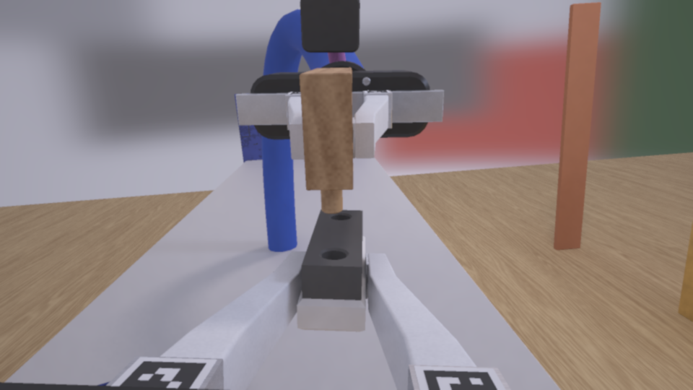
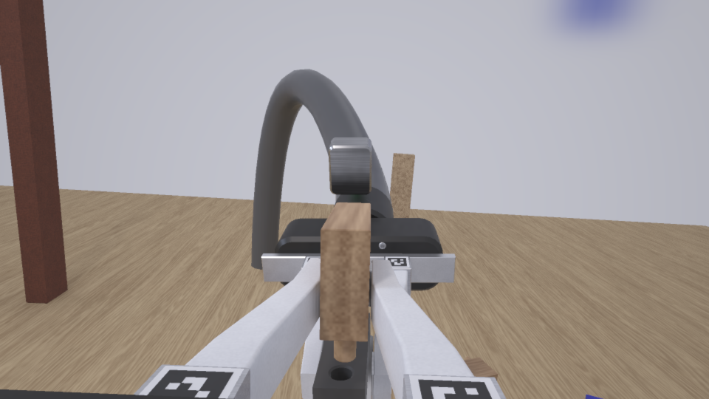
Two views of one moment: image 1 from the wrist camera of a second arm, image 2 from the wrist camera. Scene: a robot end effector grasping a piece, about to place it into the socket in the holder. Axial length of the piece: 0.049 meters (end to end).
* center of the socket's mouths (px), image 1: (337, 232)
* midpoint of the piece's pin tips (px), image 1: (334, 192)
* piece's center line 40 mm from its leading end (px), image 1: (331, 93)
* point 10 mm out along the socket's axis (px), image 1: (337, 208)
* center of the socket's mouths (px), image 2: (345, 344)
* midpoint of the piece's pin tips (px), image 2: (347, 331)
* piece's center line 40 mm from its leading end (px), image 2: (349, 235)
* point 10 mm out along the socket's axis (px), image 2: (345, 323)
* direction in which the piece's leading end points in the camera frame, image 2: [-0.02, 0.99, 0.14]
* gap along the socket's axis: 12.9 mm
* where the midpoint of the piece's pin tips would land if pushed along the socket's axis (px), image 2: (348, 360)
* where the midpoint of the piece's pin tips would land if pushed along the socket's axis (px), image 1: (334, 222)
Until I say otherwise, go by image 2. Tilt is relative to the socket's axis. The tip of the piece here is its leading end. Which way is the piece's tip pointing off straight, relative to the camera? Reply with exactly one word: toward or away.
toward
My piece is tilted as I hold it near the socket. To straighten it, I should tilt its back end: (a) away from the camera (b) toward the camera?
b
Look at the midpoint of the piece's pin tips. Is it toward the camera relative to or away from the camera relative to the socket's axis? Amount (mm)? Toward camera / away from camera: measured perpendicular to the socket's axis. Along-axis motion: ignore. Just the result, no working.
toward, 12.5 mm
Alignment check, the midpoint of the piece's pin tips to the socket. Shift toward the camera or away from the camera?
away
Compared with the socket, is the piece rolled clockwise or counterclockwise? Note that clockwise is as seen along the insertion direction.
counterclockwise
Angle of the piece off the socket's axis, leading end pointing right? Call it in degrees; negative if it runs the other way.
-2
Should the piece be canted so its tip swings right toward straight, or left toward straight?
Right
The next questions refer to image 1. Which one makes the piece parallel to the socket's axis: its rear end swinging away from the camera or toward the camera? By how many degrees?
away, 4°
